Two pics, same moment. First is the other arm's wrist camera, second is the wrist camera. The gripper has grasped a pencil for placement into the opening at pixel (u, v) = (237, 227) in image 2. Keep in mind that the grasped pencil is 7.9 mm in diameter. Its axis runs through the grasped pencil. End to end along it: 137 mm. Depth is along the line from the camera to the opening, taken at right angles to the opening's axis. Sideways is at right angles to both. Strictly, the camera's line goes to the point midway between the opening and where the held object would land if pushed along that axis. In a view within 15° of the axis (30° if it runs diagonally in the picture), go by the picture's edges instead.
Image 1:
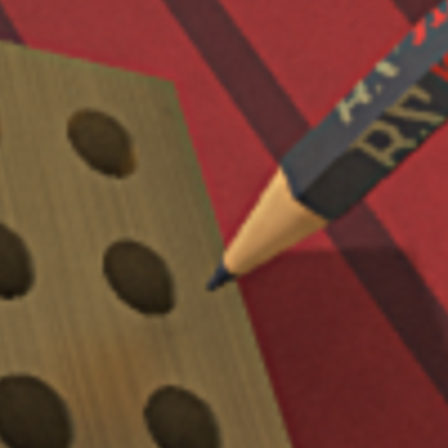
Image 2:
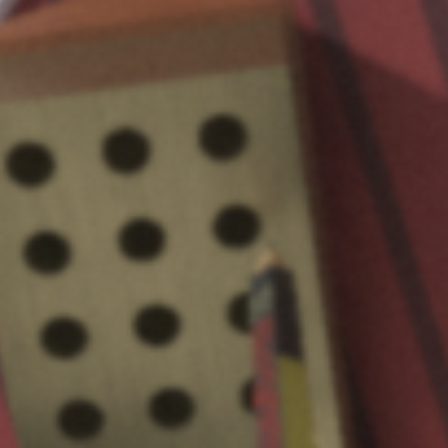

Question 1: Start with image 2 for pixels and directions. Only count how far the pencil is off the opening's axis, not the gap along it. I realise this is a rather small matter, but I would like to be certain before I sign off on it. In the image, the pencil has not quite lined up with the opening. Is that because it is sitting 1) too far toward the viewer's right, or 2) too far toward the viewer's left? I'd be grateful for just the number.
1
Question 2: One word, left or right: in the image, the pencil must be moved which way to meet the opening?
left
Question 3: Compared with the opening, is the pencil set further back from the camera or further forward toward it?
Further back
